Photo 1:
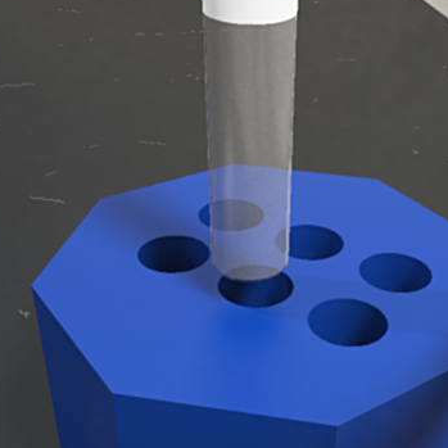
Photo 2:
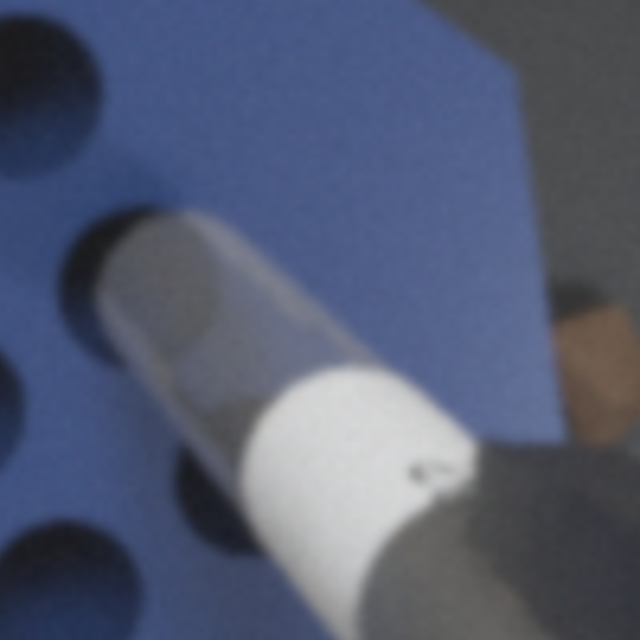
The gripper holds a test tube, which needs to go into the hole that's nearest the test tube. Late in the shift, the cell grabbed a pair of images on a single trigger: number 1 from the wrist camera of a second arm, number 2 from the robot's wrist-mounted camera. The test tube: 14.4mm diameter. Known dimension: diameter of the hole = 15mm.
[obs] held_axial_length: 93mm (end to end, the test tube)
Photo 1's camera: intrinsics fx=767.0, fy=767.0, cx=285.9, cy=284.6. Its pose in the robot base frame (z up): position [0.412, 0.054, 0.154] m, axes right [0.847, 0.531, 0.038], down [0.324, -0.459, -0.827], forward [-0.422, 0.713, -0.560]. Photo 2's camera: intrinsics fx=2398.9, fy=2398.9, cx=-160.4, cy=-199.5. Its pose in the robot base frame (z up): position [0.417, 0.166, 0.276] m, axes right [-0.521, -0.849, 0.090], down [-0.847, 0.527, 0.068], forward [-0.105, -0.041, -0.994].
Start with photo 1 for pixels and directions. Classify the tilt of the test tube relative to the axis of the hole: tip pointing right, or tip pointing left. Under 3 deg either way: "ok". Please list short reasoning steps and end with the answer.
Tip at (250, 262)
30 mm back along its center line: (250, 112)
If it were straight, that would be at (252, 111)
The difference has a component of 2.1 px left
At about 5.99 px/mm, that's 2.1 / 5.99 = 0.4 mm
Its rear end leans asin(0.4 / 30) = 1° that way, so its tip points right
=> ok
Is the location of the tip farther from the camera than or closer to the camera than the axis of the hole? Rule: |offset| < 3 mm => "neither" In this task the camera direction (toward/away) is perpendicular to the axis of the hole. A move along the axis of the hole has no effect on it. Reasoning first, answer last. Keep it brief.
Photo 1: tip at (250, 262), hole at (255, 285)
Photo 2: tip at (178, 291), hole at (139, 288)
Let g be the gap along the axis, d the offset away from photo 1's camera, and s the offset to the right in photo 1
s ≈ -1.2 mm
In photo 1 it looks 4.3 mm out along the axis: 0.83 g + 0.56 d = 4.3
In photo 2 it looks 2.5 mm across the axis (right is positive): -0.89 d - 0.45 s = 2.5
Solving: g = 6.7 mm, d = -2.2 mm
=> neither
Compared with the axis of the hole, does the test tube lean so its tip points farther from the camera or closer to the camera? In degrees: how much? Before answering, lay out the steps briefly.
If it were straight, the test tube would be seen about 58° from end-on
It's seen about 57° from end-on
Its rear end leans 58 - 57 = 1° closer to the camera, so its tip points farther from the camera
=> 1 deg farther
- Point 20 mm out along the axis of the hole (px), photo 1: (257, 194)
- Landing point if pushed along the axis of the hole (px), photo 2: (161, 271)
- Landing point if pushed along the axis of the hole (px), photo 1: (249, 291)
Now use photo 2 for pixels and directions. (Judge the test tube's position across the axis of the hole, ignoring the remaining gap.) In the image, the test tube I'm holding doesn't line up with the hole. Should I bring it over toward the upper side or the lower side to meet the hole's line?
lower
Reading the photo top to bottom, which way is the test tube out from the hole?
Toward the top
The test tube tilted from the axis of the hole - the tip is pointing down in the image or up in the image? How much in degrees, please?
0 deg
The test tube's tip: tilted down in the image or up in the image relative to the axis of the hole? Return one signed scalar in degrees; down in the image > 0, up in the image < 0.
0
